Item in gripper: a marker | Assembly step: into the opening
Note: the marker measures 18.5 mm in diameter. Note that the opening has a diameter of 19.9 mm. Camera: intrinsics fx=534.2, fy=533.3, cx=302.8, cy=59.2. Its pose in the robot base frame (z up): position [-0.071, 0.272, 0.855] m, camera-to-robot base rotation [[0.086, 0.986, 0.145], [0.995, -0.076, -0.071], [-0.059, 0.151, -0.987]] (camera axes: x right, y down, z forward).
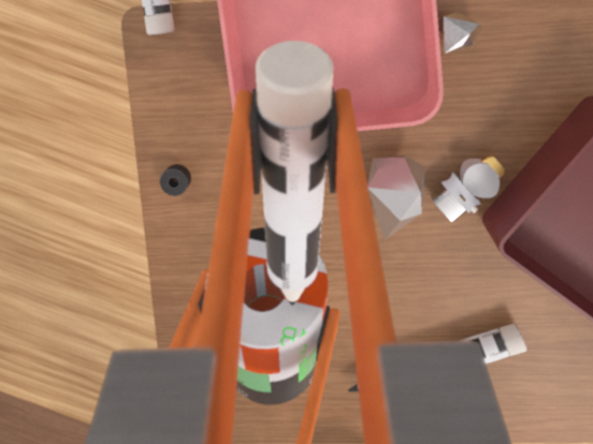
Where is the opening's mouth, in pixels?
(263, 287)

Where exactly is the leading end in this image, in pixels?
(292, 303)

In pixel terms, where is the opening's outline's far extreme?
(262, 264)

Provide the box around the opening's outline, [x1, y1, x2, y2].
[239, 264, 287, 311]

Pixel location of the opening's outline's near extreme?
(264, 311)

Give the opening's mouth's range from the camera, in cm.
24.2 cm

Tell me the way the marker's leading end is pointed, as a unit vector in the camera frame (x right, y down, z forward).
[-0.02, 0.74, 0.68]

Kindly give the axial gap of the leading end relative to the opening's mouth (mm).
1.2 mm

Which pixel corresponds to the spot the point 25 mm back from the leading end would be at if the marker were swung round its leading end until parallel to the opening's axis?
(292, 275)

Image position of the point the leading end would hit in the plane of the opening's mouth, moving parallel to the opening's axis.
(292, 304)

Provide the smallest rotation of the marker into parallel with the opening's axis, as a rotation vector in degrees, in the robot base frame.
[0, 1, 0]

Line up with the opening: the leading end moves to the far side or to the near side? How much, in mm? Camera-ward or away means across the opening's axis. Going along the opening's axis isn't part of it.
far side, 8.0 mm

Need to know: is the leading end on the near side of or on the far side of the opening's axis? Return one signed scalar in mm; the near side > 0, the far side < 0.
+8.0

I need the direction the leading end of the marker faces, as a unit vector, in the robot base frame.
[0.82, -0.12, -0.55]

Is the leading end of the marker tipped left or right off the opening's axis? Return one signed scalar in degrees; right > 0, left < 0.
-1

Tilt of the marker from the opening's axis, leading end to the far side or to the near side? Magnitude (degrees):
near side, 1°

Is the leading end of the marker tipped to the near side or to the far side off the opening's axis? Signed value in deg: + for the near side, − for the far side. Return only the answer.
+1
